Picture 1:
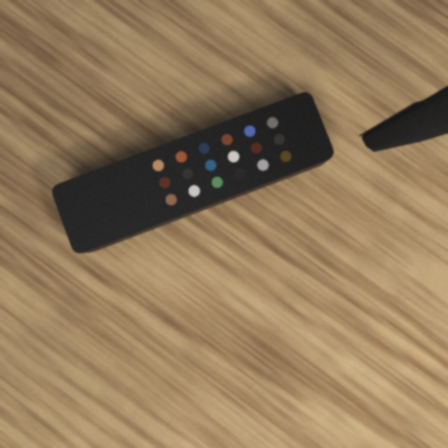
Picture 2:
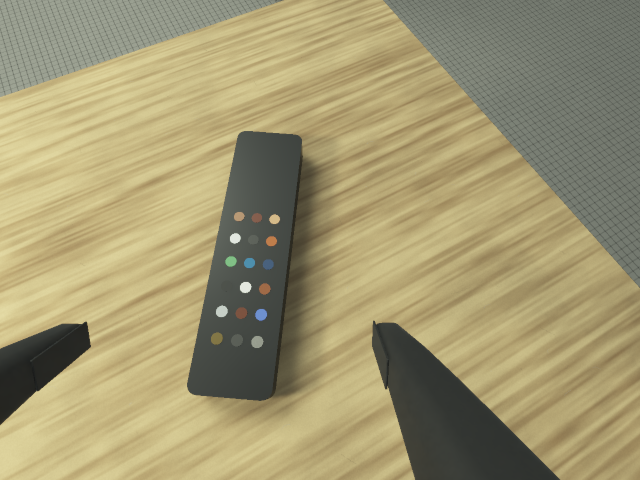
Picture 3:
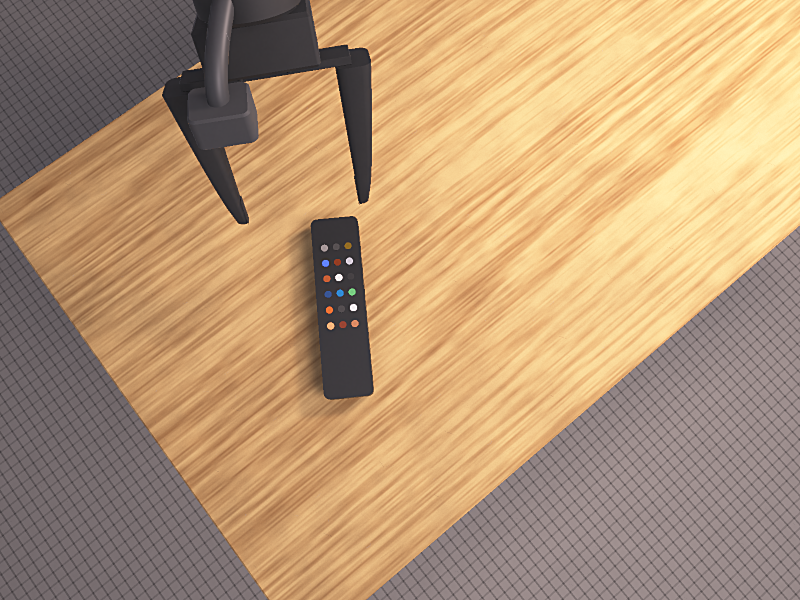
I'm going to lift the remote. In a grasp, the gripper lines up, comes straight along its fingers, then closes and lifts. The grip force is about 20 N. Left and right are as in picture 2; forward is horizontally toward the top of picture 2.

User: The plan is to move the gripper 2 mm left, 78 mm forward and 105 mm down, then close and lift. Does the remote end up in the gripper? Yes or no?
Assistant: Yes

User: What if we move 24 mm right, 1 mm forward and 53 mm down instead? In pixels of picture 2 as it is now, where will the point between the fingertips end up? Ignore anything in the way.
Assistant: (305, 345)

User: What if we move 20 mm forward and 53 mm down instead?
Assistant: (258, 305)
